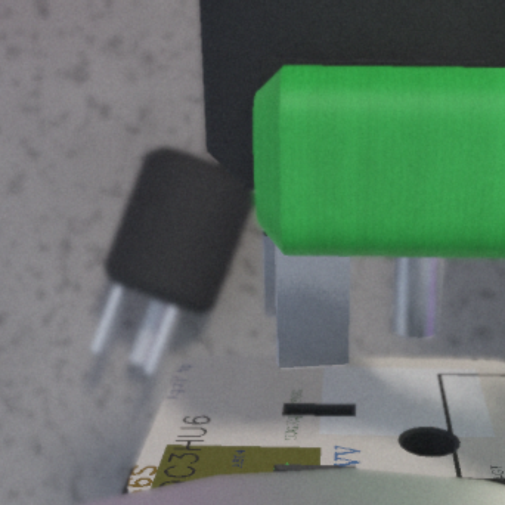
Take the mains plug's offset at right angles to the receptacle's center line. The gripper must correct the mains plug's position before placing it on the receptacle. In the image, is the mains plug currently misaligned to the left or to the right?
To the left
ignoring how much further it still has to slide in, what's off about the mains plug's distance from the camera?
it's too far
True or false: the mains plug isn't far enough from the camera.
False
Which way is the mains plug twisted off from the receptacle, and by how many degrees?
Counterclockwise, 10°
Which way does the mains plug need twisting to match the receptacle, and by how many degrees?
Clockwise, 10°
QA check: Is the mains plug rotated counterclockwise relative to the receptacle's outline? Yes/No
Yes
